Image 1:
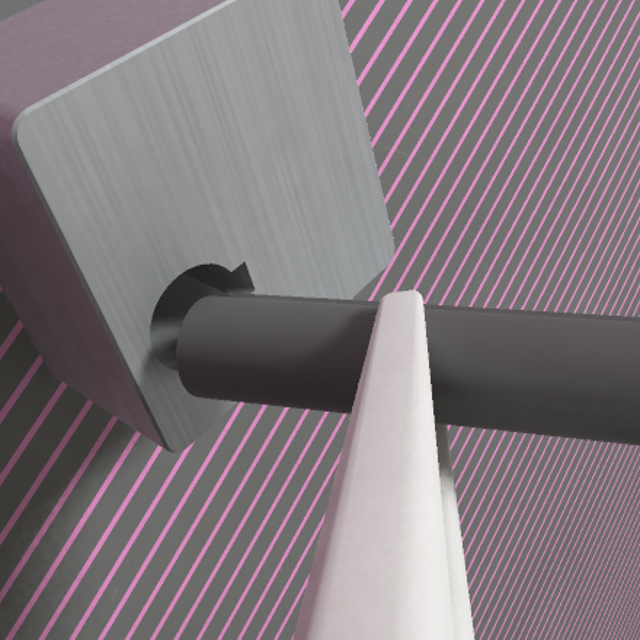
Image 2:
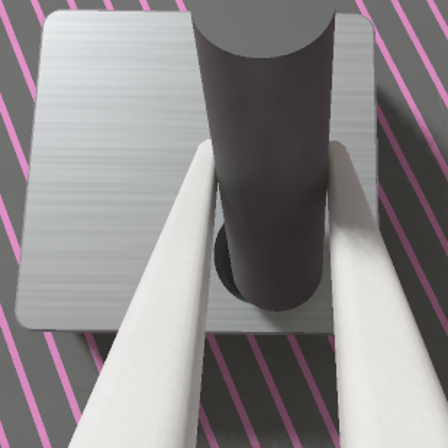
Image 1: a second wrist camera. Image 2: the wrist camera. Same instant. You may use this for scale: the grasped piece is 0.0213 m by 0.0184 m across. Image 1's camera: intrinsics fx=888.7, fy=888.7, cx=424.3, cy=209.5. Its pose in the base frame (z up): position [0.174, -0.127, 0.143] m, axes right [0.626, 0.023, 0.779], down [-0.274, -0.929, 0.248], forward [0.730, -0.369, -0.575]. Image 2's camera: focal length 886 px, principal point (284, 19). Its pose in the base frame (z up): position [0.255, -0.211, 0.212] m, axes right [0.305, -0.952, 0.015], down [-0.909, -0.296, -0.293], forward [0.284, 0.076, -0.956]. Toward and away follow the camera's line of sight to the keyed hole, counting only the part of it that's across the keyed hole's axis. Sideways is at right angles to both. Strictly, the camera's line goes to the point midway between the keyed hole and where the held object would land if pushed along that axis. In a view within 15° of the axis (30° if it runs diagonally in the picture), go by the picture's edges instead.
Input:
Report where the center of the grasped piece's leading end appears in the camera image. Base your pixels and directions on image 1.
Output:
(207, 346)
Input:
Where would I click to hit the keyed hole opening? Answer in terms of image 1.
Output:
(198, 317)
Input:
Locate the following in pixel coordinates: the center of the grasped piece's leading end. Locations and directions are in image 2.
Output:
(277, 266)
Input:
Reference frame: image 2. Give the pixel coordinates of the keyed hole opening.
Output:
(263, 253)
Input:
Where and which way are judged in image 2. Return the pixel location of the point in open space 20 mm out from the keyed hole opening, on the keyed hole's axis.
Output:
(262, 248)
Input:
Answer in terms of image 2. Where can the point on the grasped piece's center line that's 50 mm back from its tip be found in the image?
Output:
(270, 143)
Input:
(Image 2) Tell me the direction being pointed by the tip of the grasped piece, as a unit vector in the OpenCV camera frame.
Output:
[0.02, 0.61, 0.79]
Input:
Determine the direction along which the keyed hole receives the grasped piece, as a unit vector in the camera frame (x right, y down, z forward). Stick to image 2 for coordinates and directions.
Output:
[-0.01, 0.29, 0.96]
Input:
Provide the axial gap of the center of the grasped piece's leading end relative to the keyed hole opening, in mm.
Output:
4.5 mm
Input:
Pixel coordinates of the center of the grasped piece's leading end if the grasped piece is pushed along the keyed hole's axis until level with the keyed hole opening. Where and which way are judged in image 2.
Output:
(277, 267)
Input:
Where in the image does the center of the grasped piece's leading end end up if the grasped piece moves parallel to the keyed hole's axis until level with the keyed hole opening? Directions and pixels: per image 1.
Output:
(191, 338)
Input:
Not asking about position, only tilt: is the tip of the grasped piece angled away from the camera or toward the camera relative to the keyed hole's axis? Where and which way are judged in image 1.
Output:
toward
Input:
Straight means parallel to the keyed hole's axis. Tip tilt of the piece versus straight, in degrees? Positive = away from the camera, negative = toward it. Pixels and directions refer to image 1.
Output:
-9°
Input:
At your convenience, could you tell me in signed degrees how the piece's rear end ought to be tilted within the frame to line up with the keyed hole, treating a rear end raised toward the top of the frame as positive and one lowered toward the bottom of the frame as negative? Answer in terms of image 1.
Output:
-19°
